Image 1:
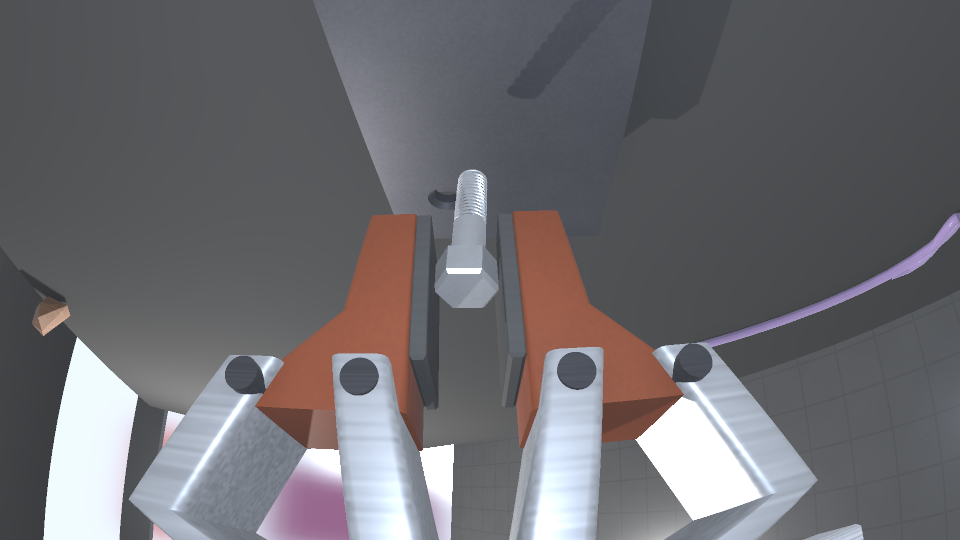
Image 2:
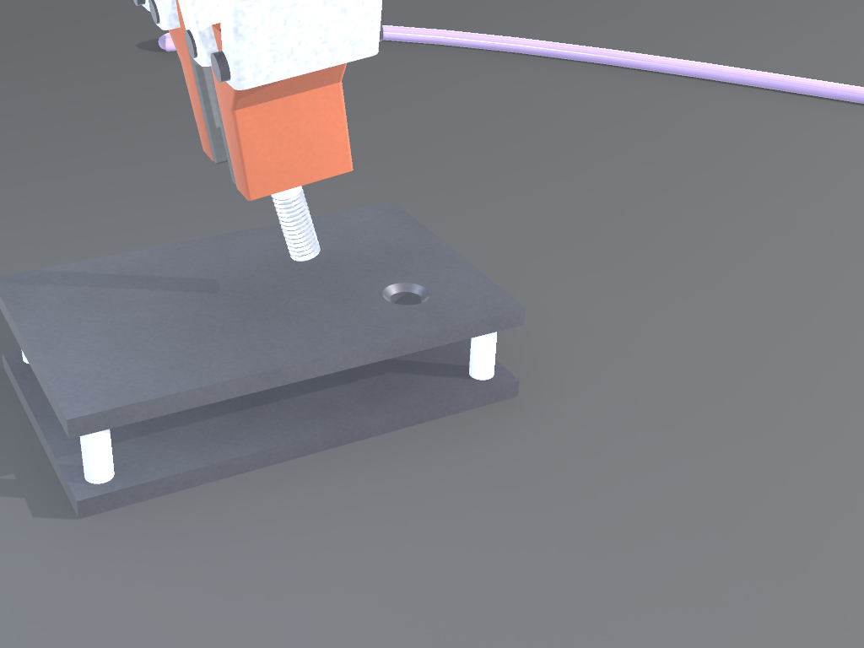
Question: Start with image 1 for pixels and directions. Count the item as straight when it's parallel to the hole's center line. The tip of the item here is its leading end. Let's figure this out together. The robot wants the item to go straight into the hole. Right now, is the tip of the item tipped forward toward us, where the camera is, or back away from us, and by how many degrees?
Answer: Back away from us, 15.0 degrees.
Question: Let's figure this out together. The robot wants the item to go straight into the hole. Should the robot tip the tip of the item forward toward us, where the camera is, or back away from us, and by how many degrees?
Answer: Forward toward us, 15.0 degrees.
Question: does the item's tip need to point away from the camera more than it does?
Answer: no
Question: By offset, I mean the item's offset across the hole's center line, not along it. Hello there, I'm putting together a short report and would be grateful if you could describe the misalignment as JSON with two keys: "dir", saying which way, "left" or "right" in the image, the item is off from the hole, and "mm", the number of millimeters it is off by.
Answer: {"dir": "right", "mm": 5.5}
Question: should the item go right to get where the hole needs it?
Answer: no
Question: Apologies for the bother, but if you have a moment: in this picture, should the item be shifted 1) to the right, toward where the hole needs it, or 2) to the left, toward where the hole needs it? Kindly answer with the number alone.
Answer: 2
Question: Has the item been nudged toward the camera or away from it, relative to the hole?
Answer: Toward it
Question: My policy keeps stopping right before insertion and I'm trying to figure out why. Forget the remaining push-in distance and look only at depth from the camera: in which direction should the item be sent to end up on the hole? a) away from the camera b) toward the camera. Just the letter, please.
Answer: a
